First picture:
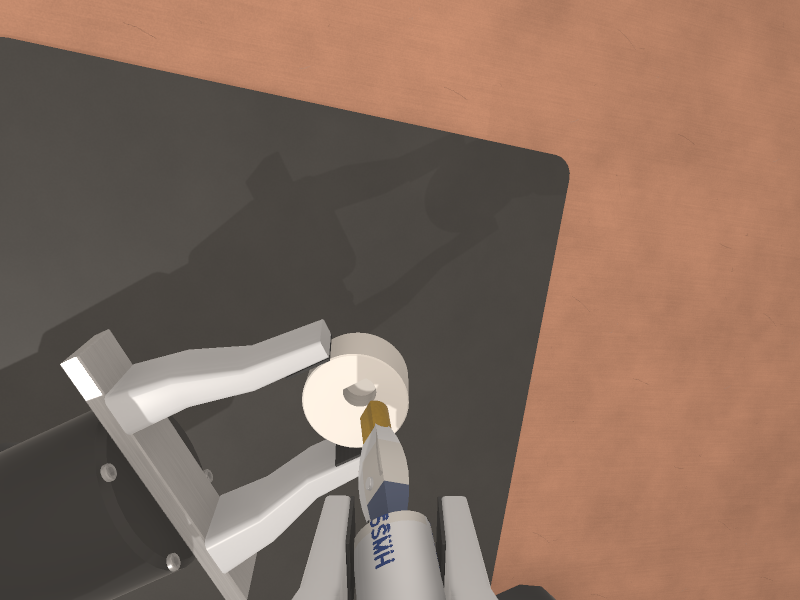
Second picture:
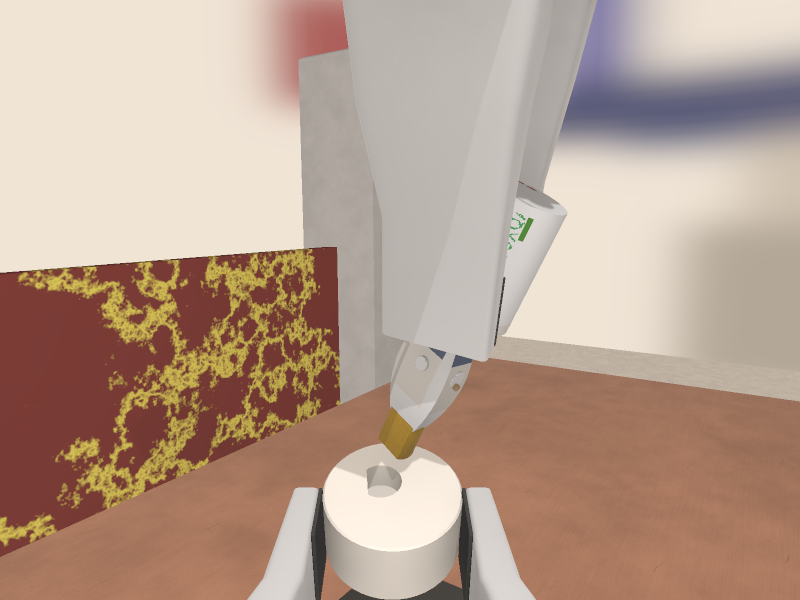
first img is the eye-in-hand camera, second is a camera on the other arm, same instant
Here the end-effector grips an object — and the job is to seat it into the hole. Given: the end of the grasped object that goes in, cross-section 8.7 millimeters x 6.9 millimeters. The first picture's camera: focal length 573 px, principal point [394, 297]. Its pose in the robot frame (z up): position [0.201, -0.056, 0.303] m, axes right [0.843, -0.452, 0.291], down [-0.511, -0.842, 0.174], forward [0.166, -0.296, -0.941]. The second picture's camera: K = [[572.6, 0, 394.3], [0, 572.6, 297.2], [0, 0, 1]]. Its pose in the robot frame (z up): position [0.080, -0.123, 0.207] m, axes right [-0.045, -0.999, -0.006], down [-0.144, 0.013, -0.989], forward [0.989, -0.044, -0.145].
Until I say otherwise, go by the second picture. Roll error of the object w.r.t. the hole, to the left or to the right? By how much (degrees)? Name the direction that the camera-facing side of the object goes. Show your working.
Across its tip, its midline runs from [383, 434] to [406, 458]
Matched to the hole, that would run from [393, 433] to [396, 458]
So it's rolled about 36° to the right
Answer: right, 36°
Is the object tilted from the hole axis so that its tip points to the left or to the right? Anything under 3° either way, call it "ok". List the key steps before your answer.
Tip at [394, 446]
20 mm back along its center line: [425, 378]
If it were straight, that would be at [395, 375]
The difference has a component of 30.3 px to the right
At about 4.62 px/mm, that's 30.3 / 4.62 = 6.6 mm
Its rear end leans asin(6.6 / 20) = 19° that way, so its tip points to the left
Answer: left
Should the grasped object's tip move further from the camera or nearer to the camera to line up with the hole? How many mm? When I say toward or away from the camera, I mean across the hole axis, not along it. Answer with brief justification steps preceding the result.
The second picture: tip at [394, 446], hole at [380, 480]
The first picture: tip at [372, 410], hole at [359, 392]
Let g be the gap along the axis, d the offset away from the second picture's camera, and s the offset to the right in the second picture
s ≈ 3.3 mm
In the second picture it looks 7.7 mm out along the axis: 0.7 g + 0.72 d - 0.01 s = 7.7
In the first picture it looks 4.7 mm out along the axis: 0.49 g - 0.48 d + 0.73 s = 4.7
Solving: g = 7.8 mm, d = 3.2 mm
Answer: nearer, 3.2 mm
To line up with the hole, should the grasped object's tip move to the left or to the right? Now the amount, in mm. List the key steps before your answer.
Tip at [394, 446], hole at [380, 480]
Gap along the axis ≈ 7.8 mm
Pushed straight in, it lands at [394, 470]
Its miss has a component of 13.9 px to the right
Scale that way ≈ 4.24 px/mm
Offset = 13.9 / 4.24 = 3.3 mm
Answer: left, 3.3 mm
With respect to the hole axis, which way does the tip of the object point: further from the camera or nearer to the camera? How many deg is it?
nearer, 1°
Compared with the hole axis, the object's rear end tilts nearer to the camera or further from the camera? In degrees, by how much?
further, 1°
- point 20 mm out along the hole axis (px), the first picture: [354, 429]
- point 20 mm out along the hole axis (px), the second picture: [380, 413]
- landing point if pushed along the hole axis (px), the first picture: [374, 396]
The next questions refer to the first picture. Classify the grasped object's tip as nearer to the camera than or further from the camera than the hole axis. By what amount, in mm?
further, 1.1 mm
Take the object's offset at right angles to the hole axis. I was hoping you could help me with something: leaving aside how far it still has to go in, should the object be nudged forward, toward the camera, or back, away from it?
forward
